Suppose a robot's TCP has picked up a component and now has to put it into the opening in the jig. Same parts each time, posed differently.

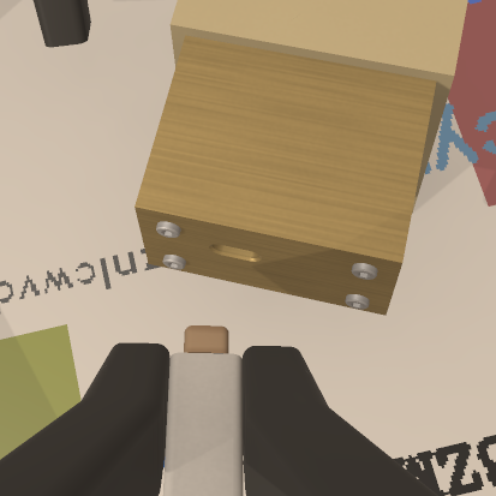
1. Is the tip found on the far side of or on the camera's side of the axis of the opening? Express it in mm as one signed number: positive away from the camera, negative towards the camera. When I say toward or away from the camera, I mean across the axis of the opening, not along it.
0

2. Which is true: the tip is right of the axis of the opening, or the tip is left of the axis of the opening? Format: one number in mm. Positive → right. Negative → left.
-1

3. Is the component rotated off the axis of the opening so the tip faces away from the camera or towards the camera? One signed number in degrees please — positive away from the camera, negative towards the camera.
24

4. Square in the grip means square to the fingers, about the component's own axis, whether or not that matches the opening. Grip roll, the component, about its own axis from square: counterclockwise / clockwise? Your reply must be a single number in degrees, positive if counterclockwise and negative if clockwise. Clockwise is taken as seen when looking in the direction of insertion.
0

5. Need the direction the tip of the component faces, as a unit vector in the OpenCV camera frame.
[0.04, -0.68, 0.73]

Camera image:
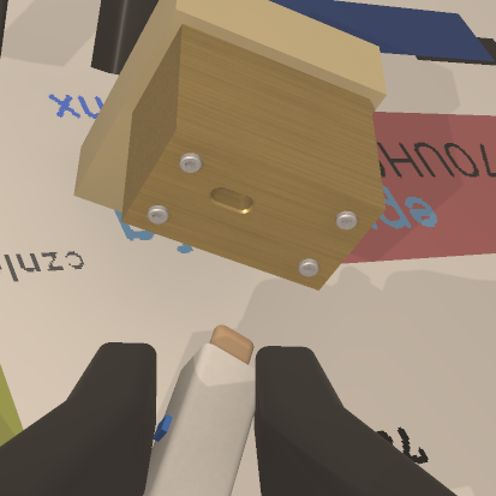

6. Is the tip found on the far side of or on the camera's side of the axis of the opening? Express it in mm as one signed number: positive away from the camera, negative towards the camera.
-3

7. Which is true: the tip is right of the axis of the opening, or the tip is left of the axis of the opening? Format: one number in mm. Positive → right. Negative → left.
0

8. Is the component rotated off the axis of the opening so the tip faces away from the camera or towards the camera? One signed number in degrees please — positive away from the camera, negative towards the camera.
5

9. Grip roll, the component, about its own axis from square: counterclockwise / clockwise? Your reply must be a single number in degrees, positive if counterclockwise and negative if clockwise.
-28

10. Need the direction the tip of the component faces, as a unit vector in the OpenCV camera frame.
[0.27, -0.59, 0.76]

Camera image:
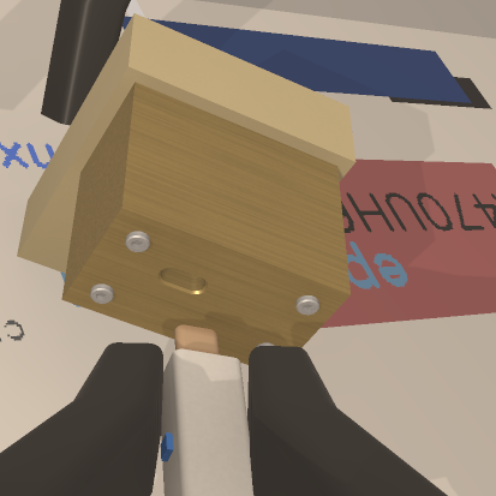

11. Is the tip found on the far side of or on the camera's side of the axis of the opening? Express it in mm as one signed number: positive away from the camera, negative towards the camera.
-1

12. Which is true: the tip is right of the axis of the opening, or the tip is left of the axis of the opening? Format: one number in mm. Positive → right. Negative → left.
2

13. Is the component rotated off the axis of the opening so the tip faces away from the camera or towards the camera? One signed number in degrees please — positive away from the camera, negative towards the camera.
2

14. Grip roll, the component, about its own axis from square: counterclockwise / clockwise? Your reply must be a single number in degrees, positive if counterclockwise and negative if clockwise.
-18

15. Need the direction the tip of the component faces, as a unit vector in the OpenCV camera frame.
[-0.05, -0.66, 0.75]

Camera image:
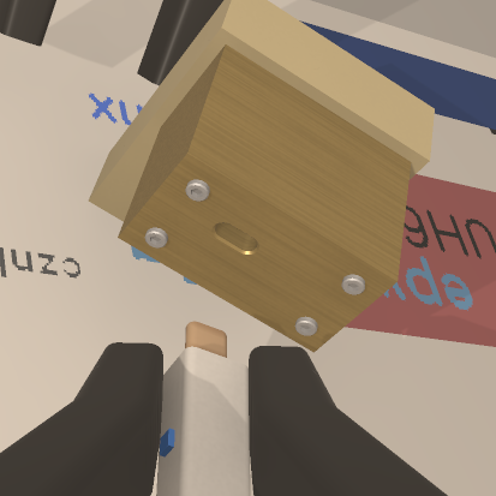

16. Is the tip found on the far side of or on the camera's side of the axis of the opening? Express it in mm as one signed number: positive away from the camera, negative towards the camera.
2

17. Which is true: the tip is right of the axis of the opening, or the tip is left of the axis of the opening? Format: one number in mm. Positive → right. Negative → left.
-1

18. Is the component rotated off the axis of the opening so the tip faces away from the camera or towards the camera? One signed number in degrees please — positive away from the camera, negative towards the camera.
0

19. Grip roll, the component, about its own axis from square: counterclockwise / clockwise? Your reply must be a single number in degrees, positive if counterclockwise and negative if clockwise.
-28

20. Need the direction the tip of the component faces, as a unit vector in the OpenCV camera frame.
[0.04, -0.68, 0.73]

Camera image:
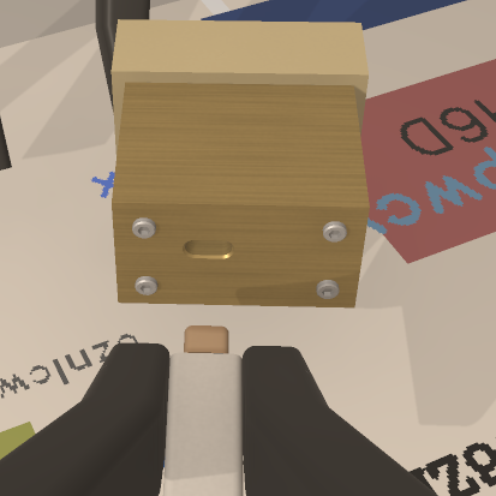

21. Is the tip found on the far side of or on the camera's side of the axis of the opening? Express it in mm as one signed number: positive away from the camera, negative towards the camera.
0

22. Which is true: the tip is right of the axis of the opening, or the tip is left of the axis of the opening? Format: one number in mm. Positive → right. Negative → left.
0

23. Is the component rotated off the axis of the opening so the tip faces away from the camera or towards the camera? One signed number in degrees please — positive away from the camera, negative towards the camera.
0

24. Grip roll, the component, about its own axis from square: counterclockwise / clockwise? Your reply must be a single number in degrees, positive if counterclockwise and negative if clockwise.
0

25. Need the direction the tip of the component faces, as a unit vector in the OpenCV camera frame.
[0.04, -0.68, 0.73]

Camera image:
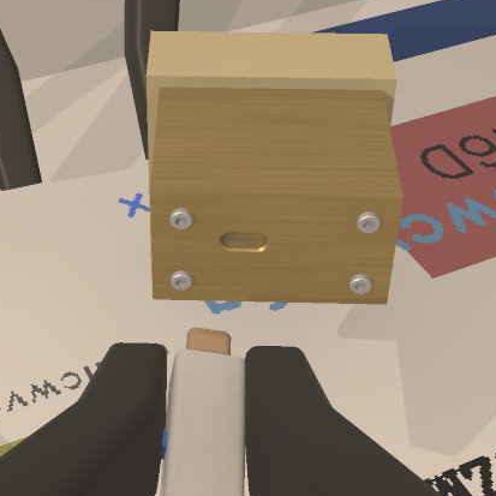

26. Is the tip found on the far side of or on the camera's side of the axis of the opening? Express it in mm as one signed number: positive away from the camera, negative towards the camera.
1

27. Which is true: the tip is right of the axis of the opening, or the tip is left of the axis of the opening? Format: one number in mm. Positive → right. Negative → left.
-6

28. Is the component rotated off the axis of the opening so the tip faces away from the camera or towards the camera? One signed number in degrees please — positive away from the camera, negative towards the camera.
0

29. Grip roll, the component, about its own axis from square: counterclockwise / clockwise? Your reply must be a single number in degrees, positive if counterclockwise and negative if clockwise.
-9

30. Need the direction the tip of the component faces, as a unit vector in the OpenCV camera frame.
[0.06, -0.62, 0.78]

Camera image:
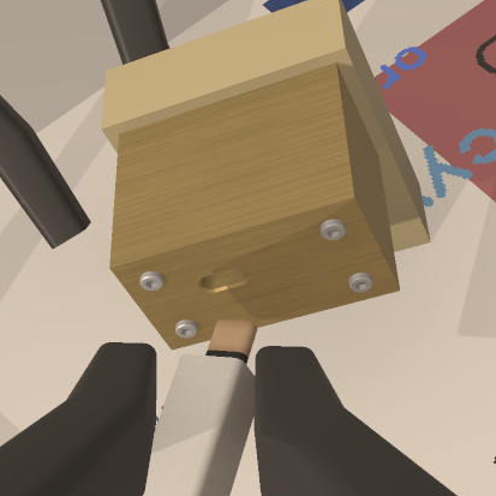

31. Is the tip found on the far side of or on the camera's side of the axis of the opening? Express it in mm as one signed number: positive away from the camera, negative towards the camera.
-5

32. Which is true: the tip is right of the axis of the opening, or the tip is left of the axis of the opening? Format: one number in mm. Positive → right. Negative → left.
2

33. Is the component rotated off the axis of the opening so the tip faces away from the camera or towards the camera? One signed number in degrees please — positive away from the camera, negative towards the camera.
-10

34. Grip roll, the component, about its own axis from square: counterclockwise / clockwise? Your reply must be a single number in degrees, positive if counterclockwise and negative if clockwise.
25

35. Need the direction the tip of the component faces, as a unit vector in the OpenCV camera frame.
[0.31, -0.79, 0.52]

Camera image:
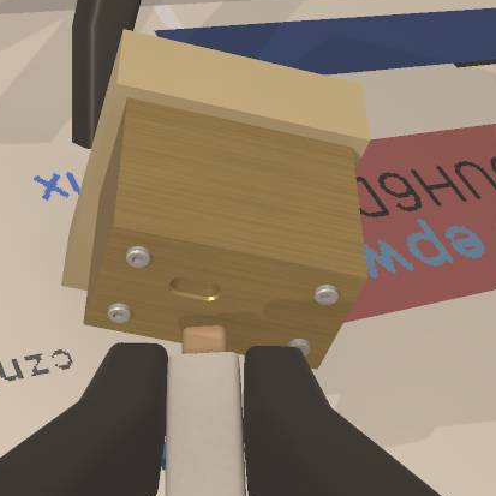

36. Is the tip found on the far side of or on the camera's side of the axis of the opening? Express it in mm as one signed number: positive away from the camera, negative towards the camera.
0

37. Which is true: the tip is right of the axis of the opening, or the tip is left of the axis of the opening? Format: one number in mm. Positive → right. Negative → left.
2

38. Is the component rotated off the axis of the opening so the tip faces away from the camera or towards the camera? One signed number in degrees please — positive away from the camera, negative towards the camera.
1

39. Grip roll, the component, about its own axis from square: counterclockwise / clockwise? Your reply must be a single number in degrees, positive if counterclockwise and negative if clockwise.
5

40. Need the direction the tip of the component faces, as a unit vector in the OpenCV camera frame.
[0.01, -0.67, 0.74]
